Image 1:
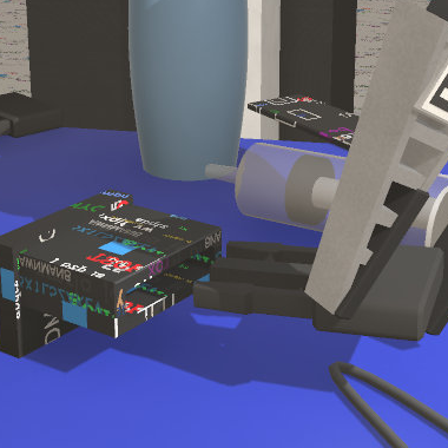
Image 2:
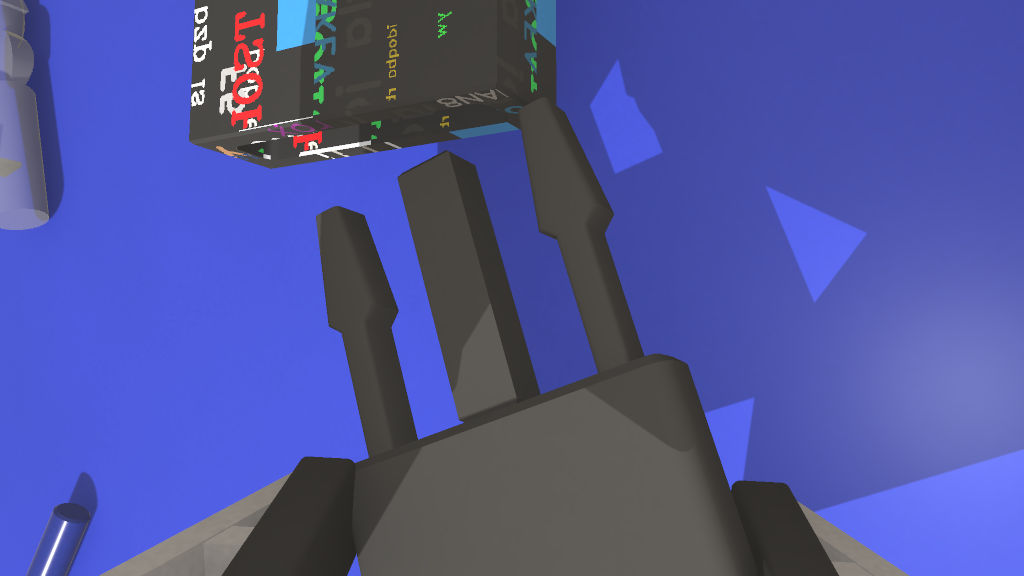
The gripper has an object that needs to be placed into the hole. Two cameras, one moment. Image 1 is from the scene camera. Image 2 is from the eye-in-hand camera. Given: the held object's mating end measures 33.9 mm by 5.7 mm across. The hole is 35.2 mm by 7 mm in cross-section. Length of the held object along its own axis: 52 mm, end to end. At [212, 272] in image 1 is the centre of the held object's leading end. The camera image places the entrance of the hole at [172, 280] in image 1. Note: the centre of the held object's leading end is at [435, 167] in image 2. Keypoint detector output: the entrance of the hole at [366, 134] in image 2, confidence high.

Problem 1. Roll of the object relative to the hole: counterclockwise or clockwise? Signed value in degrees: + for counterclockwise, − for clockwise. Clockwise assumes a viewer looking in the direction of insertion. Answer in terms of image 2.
-1
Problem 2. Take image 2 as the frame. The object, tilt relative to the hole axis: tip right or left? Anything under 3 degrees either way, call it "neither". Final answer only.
left
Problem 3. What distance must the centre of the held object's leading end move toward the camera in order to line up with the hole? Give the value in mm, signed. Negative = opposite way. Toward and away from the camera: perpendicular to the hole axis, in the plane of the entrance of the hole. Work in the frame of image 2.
-6
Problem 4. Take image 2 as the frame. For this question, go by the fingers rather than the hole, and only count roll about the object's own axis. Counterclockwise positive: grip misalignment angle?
+27°
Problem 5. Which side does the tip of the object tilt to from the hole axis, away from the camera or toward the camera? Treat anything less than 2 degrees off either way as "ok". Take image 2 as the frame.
away
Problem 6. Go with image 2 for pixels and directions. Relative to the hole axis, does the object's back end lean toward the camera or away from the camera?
toward
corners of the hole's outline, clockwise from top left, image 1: [125, 291], [214, 244], [214, 270], [125, 319]
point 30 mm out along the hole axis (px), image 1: [279, 312]
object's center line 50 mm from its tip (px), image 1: [425, 291]
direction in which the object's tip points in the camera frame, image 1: [-0.92, -0.05, 0.39]
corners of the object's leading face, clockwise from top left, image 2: [313, 216], [544, 95], [567, 113], [344, 227]
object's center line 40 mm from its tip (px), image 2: [534, 533]
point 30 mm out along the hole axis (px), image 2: [361, 396]
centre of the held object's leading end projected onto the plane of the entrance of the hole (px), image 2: [436, 122]
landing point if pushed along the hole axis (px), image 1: [195, 267]
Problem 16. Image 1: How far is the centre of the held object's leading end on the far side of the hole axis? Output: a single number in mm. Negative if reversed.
8
